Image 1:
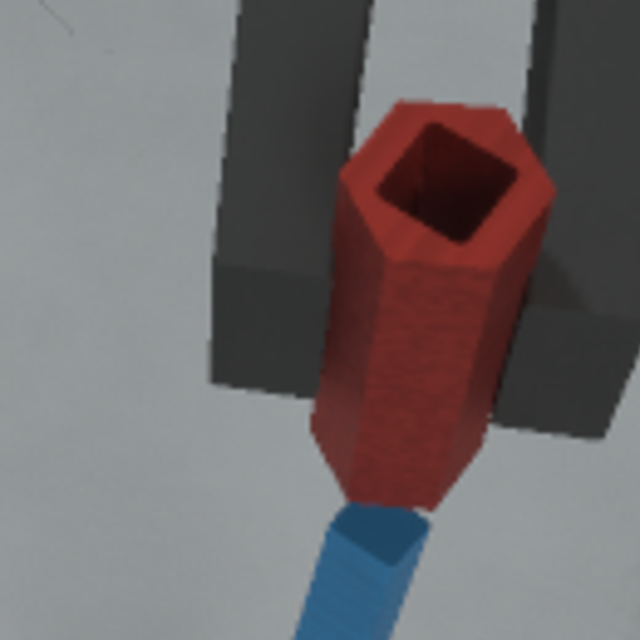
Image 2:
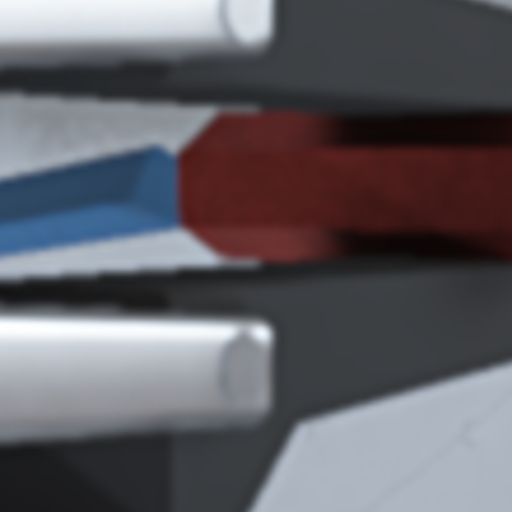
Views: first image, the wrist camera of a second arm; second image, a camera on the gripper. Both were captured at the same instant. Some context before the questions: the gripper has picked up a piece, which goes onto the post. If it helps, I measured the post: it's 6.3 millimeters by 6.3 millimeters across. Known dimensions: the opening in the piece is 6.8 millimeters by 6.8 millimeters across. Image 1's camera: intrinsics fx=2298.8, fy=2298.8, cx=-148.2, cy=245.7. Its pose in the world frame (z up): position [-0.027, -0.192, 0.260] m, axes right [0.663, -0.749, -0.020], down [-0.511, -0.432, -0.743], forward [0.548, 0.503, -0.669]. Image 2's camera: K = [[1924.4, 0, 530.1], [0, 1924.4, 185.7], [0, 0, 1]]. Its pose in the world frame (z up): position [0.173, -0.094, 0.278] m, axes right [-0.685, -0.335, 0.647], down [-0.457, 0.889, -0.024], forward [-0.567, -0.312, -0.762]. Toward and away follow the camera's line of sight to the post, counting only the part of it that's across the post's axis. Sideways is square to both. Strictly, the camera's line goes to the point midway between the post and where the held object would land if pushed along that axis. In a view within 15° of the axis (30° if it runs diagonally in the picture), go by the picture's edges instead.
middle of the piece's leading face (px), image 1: (394, 440)
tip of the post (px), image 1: (380, 524)
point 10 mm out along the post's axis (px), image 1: (406, 446)
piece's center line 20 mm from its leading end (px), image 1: (416, 333)
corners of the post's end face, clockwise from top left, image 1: (368, 481), (433, 523), (392, 568), (326, 525)
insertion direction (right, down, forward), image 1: [-0.04, 0.70, 0.71]
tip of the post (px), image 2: (169, 187)
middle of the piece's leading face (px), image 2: (215, 186)
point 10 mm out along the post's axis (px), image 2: (228, 176)
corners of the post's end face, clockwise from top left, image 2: (155, 142), (207, 173), (184, 231), (131, 201)
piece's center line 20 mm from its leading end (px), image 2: (401, 186)
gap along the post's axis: 9.3 mm
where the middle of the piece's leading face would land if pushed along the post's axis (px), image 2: (161, 195)
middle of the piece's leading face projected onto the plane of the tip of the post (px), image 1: (371, 512)

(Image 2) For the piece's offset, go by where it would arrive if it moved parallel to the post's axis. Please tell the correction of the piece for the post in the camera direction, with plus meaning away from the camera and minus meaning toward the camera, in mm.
+1.1 mm

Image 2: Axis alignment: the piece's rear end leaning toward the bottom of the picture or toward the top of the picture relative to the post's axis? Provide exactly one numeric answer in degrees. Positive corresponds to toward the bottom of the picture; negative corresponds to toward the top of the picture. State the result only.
8.3

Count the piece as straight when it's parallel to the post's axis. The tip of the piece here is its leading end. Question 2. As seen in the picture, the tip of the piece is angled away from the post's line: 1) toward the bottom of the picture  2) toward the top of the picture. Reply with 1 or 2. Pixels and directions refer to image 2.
2

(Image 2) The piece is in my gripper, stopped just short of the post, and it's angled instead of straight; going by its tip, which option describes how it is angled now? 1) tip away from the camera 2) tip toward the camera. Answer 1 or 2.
2

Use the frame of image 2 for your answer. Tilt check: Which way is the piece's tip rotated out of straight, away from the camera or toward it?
The tip is rotated 18.3° toward the camera.

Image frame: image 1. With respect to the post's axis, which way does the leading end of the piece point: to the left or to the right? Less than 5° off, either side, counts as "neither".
neither

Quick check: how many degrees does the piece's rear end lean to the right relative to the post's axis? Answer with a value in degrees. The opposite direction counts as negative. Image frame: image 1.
-2.5
